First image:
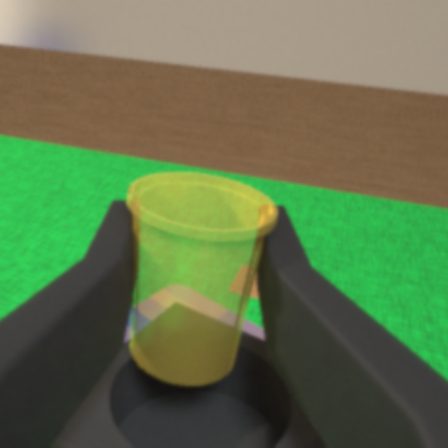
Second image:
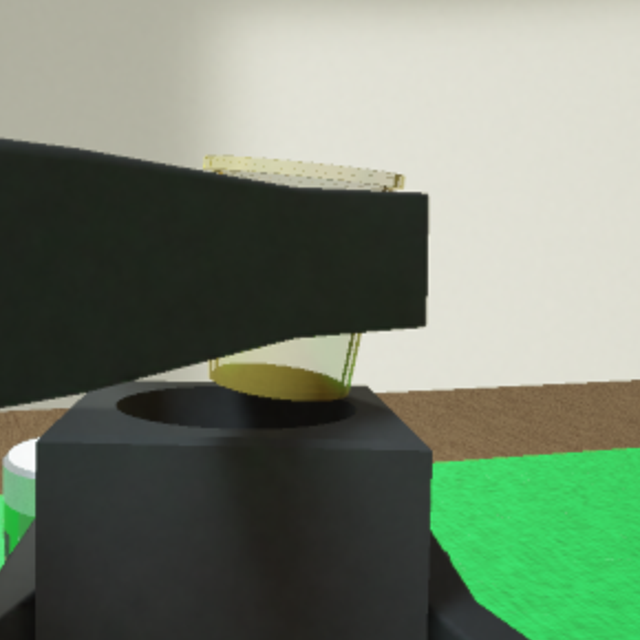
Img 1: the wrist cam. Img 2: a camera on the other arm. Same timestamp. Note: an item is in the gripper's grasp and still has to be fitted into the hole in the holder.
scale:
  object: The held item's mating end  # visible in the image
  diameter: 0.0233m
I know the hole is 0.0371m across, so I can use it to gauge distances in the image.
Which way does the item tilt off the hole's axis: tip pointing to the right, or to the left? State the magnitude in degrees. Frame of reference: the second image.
5° left

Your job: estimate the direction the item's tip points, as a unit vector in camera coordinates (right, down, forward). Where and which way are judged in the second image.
[-0.10, 0.99, 0.14]

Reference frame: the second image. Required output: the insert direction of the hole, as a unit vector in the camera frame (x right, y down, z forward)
[-0.01, 1.00, 0.07]

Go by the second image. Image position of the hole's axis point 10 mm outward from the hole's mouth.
(236, 340)

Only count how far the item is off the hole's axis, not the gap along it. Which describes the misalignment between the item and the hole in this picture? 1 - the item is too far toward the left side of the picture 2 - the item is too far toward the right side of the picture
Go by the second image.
2

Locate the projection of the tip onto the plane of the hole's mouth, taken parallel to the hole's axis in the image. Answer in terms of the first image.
(182, 358)

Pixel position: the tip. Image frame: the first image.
(182, 349)

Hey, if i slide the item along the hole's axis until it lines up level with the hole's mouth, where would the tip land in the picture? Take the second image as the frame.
(277, 395)

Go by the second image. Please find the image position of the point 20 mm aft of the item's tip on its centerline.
(292, 262)

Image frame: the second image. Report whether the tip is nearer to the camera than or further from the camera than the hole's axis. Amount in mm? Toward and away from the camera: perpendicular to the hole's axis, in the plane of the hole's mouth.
10 mm further

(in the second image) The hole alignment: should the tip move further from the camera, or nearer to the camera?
nearer

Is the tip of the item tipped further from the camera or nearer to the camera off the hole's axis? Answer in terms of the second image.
further

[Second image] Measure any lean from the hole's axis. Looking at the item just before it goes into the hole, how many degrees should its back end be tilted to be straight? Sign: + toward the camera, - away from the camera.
-3°

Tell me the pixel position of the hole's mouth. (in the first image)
(199, 394)

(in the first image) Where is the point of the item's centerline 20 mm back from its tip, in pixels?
(193, 265)

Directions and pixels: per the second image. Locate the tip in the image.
(278, 382)

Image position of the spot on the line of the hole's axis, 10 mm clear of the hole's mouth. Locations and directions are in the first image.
(200, 351)

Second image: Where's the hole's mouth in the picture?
(235, 404)
